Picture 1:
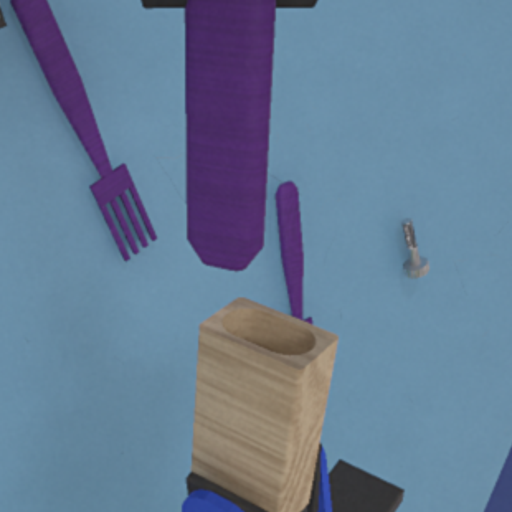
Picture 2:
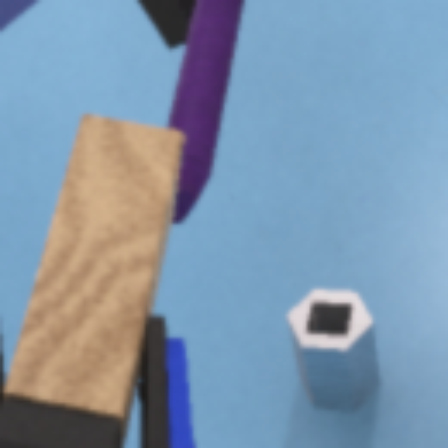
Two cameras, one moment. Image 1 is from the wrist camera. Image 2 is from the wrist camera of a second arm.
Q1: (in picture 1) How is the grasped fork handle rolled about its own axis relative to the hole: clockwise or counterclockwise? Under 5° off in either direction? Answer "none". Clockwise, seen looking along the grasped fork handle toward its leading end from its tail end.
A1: counterclockwise
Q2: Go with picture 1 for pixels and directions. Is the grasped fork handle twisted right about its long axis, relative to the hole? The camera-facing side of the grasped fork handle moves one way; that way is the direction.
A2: yes
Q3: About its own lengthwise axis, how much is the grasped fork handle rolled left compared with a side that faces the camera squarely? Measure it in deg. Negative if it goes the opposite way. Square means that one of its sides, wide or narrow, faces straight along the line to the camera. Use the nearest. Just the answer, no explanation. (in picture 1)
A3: 23
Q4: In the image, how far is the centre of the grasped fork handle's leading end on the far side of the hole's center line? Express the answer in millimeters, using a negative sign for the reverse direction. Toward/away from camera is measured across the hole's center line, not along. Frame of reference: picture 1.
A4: 11.9
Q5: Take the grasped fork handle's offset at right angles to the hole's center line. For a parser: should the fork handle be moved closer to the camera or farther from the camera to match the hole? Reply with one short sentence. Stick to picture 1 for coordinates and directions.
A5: It should be moved closer to the camera.
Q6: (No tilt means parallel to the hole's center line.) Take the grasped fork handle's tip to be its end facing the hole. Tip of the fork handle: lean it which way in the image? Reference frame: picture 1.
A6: Left
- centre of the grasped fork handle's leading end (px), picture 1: (224, 263)
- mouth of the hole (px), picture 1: (268, 331)
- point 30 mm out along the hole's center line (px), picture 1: (291, 143)
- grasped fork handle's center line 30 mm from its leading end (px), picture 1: (228, 73)
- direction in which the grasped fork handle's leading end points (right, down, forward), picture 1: [0.00, 0.80, 0.59]
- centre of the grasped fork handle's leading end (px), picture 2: (176, 206)
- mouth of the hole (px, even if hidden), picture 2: (129, 169)
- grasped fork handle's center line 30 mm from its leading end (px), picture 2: (209, 50)
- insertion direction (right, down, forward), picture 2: [-0.20, 0.79, -0.57]
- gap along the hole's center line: 4.7 mm
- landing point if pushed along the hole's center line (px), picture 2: (169, 236)
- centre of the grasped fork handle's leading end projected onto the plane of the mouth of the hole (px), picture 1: (222, 288)
